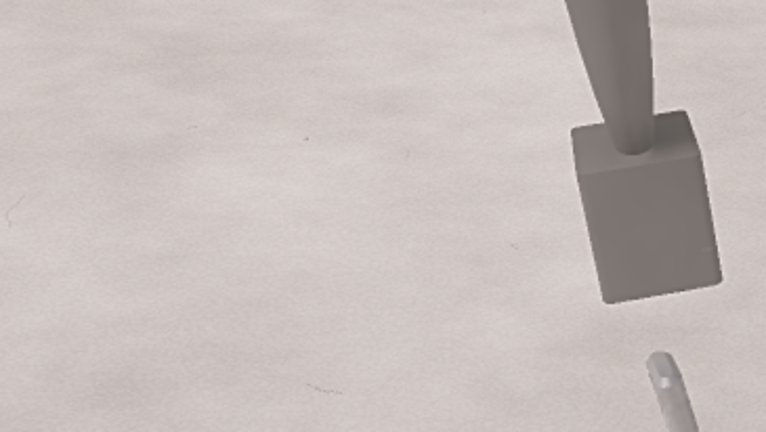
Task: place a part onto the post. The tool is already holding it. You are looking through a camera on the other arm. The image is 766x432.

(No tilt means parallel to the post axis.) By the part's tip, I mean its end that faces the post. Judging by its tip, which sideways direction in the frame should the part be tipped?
Right
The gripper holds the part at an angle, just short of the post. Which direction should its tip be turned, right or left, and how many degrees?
Right, 6.2 degrees
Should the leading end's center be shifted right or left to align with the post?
left
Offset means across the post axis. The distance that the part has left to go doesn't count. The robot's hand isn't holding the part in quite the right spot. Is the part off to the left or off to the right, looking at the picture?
It's off to the right.
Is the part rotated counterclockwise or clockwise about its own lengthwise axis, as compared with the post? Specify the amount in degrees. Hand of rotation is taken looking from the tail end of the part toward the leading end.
clockwise, 6.9°
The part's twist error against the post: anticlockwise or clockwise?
The twist error is clockwise.
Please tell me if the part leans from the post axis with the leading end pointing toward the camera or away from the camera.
toward
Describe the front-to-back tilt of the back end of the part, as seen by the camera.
Leaning away from the camera
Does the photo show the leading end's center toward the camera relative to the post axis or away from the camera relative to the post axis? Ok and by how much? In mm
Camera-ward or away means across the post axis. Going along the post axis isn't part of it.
away, 0.3 mm
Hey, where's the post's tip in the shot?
(661, 364)
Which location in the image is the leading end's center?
(657, 266)
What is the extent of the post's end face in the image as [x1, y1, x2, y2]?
[651, 351, 672, 377]
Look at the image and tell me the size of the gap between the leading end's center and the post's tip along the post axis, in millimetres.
12.2 mm
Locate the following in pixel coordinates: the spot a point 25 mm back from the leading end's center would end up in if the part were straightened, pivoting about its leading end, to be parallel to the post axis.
(593, 60)
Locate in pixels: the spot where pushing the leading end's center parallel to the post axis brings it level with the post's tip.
(685, 355)
